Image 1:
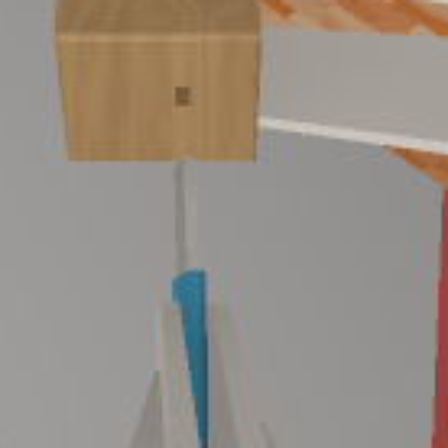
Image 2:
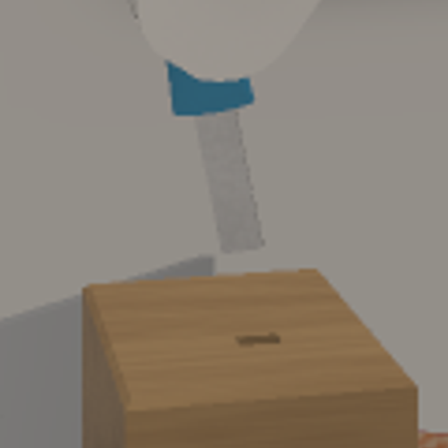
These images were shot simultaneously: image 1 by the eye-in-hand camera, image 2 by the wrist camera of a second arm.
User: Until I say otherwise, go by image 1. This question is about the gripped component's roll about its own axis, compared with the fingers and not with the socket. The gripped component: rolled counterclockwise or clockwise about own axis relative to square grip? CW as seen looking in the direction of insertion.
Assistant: clockwise

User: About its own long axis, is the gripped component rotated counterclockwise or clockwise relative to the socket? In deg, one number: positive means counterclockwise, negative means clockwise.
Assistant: -16

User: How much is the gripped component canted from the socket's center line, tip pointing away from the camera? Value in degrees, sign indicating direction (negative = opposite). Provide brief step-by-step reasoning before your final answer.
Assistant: If it were straight, the gripped component would be seen about 56° from end-on
It's seen about 68° from end-on
Its tail end leans 68 - 56 = 12° away from the camera, so its tip points towards the camera
So: -12

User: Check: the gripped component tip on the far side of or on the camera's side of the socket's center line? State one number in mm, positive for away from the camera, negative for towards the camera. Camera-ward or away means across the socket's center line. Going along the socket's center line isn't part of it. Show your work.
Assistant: Image 1: tip at (184, 163), socket at (182, 97)
Image 2: tip at (242, 247), socket at (258, 339)
Let g be the gap along the axis, d the offset away from image 1's camera, and s the offset to the right in image 1
s ≈ -0.1 mm
In image 1 it looks 8.7 mm out along the axis: 0.8 g + 0.6 d = 8.7
In image 2 it looks -1.6 mm across the axis (right is positive): -0.96 d + 0.29 s = -1.6
Solving: g = 9.6 mm, d = 1.6 mm
So: +1.6
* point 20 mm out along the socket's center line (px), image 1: (187, 226)
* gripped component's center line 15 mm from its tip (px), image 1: (188, 278)
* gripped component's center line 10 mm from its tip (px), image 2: (223, 155)
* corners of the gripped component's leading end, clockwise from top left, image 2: (222, 247), (262, 241), (262, 248), (222, 254)
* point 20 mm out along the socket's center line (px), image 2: (256, 148)
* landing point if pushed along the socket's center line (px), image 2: (243, 340)
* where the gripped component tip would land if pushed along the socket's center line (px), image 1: (182, 104)

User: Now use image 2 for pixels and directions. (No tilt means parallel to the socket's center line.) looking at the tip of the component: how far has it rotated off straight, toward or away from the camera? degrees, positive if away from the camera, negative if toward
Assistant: +3°

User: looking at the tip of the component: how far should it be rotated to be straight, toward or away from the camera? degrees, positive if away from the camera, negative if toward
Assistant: -3°
